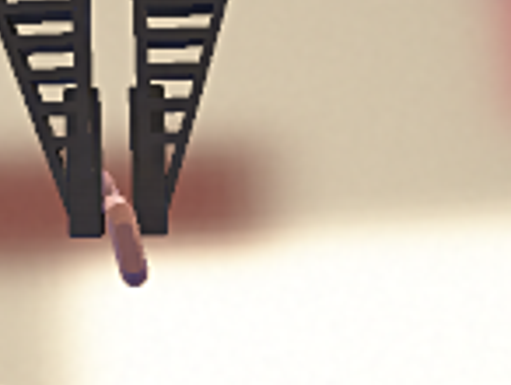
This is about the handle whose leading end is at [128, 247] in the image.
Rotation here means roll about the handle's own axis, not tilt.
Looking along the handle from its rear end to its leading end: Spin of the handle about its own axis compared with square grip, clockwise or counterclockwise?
Clockwise
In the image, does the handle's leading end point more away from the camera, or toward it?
Toward
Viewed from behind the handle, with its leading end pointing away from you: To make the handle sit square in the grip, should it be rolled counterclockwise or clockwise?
Counterclockwise
